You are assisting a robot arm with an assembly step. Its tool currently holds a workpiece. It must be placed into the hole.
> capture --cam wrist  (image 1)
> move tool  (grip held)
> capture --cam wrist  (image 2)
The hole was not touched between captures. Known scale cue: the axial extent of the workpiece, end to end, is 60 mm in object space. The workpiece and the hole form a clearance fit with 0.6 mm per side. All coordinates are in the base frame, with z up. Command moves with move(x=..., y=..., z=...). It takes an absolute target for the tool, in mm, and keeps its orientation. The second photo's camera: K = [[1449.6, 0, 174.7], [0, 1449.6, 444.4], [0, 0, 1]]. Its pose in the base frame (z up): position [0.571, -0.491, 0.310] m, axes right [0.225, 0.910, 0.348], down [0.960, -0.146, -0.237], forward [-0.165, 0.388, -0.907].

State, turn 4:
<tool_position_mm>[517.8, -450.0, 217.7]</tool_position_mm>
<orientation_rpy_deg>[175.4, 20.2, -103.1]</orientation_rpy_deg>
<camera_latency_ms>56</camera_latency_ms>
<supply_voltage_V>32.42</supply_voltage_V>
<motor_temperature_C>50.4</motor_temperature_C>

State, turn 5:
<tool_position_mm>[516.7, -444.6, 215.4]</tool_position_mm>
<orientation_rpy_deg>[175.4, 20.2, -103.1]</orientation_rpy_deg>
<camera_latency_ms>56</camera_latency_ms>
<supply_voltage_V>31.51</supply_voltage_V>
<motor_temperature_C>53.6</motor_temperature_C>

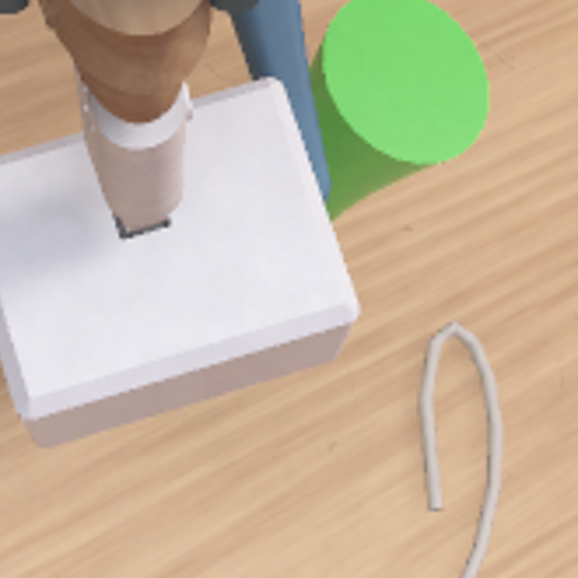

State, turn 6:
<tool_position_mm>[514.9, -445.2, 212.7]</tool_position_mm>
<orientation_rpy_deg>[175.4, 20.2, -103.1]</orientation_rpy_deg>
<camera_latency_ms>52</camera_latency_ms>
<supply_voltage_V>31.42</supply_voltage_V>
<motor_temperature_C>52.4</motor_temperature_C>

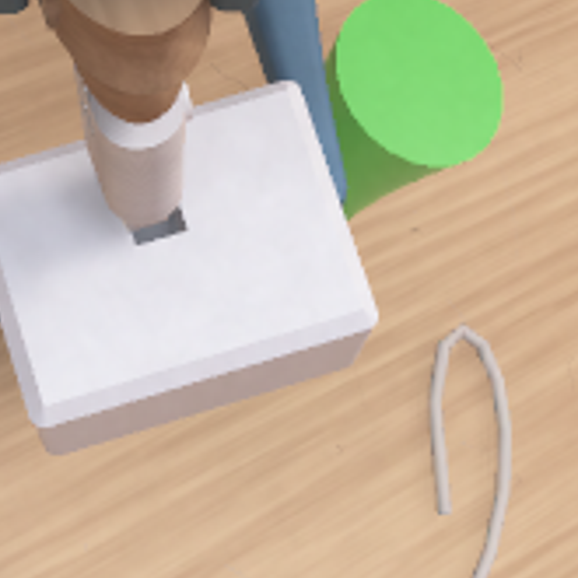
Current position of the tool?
[514.9, -445.2, 212.7]

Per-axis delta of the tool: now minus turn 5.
[-1.8, -0.6, -2.7]

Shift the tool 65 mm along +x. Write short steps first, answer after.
Now at [514.9, -445.2, 212.7]
Move by [65.0, 0.0, 0.0]
x: 514.9 + 65.0 = 579.9
y: -445.2 + 0.0 = -445.2
z: 212.7 + 0.0 = 212.7
Answer: move(x=579.9, y=-445.2, z=212.7)

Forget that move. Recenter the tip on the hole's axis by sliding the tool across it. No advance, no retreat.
move(x=514.8, y=-443.8, z=213.2)

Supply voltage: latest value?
31.42 V
